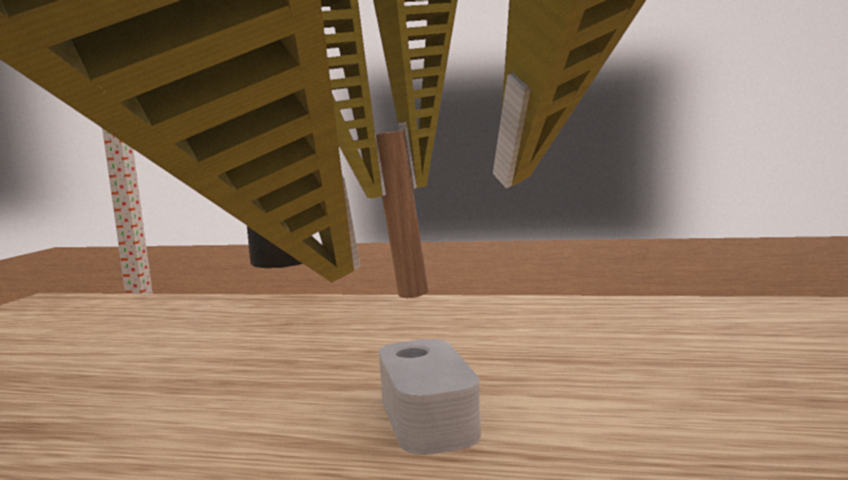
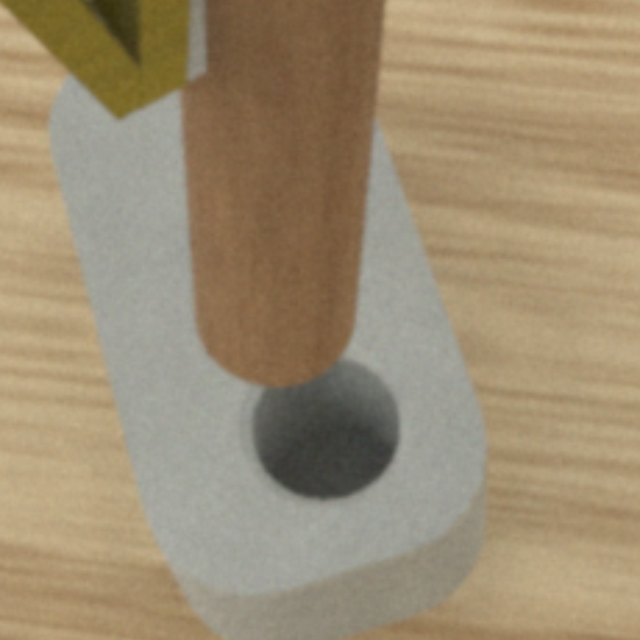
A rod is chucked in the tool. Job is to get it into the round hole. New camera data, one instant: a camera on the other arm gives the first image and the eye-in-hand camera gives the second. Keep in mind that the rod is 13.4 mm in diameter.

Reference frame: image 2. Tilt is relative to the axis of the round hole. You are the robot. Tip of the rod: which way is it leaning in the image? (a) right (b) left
b

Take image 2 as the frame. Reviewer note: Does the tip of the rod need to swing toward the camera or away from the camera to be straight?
The tip needs to swing 2° away from the camera.

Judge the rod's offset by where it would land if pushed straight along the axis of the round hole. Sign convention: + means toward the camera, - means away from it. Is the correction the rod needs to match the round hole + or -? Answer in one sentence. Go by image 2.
The correction is +.

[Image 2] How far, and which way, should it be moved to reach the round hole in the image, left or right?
2.1 mm right

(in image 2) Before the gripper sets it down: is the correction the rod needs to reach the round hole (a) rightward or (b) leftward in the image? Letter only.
a

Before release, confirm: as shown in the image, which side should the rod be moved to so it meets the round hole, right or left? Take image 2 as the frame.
Right
